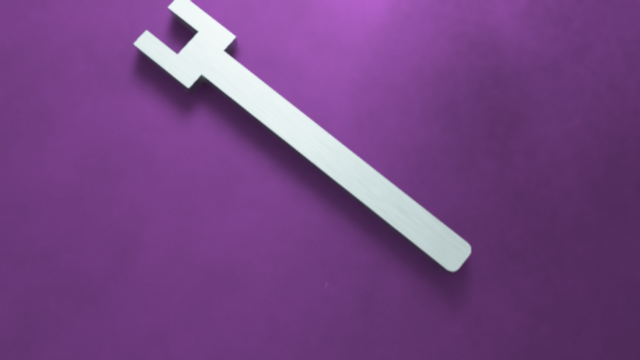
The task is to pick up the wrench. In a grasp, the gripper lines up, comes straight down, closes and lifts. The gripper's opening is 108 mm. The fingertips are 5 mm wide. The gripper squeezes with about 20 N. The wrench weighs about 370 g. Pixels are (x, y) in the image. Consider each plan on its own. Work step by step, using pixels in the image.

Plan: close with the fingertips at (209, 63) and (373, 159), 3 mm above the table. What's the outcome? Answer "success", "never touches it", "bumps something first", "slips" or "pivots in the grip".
Way in: a finger hits the wrench at (204, 60).
Answer: bumps something first

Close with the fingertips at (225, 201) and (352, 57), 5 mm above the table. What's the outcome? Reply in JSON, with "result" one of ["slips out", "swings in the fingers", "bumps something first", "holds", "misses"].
Way in: clear.
The fingers overlap it by 5 mm from their tips.
Width at the pads: 17 mm
Once gripped, the pads press on it head-on.
Weight: about 370 g
Center of mass: (290, 127), 0 mm horizontally from the middle of where it's gripped
The pads can hold that.
Answer: {"result": "holds"}
